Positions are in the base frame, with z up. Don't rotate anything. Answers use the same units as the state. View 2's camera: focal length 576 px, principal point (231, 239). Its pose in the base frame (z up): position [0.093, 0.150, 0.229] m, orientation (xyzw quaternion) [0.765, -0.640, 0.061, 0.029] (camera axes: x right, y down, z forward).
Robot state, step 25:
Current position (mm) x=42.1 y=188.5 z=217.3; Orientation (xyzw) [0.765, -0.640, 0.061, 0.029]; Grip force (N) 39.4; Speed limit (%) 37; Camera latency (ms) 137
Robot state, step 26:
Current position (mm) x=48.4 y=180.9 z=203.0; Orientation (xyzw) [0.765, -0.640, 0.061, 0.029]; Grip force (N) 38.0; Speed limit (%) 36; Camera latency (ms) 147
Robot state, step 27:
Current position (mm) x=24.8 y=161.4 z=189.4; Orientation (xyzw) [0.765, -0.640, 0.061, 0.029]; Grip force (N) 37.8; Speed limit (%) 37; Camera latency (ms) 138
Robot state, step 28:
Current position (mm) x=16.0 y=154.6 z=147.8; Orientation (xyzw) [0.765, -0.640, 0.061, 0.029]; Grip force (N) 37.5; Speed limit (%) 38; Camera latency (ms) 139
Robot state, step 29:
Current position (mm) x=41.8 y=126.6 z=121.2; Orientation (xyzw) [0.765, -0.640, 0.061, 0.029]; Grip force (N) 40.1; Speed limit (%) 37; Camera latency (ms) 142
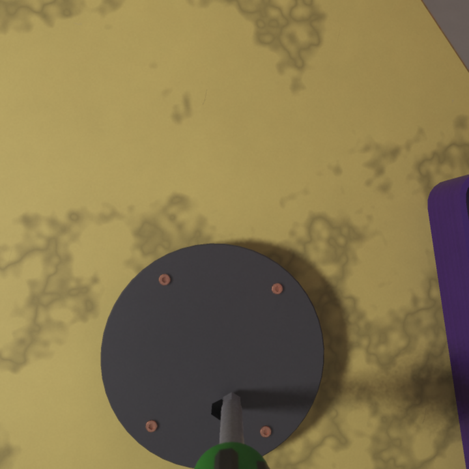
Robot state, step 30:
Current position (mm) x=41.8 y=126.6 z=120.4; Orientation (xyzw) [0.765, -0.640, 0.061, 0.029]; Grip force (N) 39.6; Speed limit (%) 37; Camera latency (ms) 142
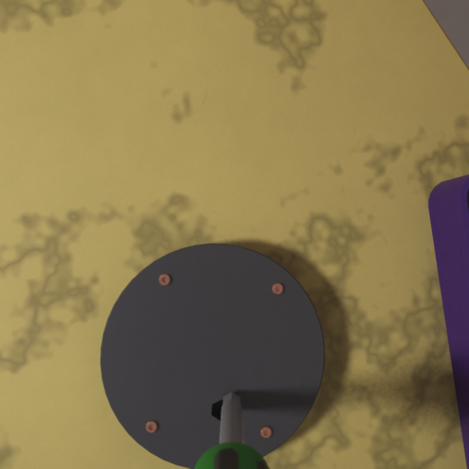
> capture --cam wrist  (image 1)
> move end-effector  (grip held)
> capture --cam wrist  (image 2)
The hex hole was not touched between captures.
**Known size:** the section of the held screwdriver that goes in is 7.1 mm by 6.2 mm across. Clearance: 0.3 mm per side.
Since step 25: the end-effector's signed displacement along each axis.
x=-0.3 y=-61.9 z=-96.9
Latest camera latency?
142 ms
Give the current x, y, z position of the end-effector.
x=41.8 y=126.6 z=120.4
